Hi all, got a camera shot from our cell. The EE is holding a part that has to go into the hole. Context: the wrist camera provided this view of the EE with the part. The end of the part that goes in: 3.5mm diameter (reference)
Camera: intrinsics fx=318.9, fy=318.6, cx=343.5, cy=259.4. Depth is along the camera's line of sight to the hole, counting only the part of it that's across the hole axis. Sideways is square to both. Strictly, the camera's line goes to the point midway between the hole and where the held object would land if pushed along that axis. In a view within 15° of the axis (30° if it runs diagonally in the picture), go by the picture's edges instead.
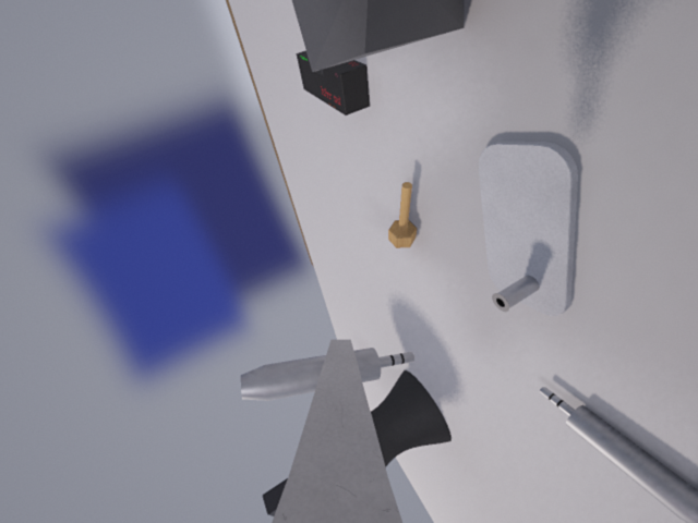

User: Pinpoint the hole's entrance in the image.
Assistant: (500, 302)
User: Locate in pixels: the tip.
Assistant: (413, 356)
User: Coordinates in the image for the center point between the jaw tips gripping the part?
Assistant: (341, 365)
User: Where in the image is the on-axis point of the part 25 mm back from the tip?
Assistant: (342, 369)
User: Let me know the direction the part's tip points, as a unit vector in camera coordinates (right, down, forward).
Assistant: [0.96, -0.07, 0.28]
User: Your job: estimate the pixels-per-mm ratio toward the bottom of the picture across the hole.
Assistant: 3.0
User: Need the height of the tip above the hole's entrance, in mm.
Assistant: 36
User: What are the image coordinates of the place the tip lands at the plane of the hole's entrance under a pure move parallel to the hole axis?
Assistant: (494, 305)
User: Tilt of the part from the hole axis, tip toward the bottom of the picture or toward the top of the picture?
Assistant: down
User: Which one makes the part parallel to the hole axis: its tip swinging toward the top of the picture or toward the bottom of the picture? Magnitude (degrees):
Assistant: 19° up
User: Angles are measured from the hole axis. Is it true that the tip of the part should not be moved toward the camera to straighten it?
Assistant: No
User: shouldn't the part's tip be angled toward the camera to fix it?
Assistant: yes
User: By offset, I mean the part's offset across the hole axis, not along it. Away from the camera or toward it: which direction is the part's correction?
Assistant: Toward the camera.
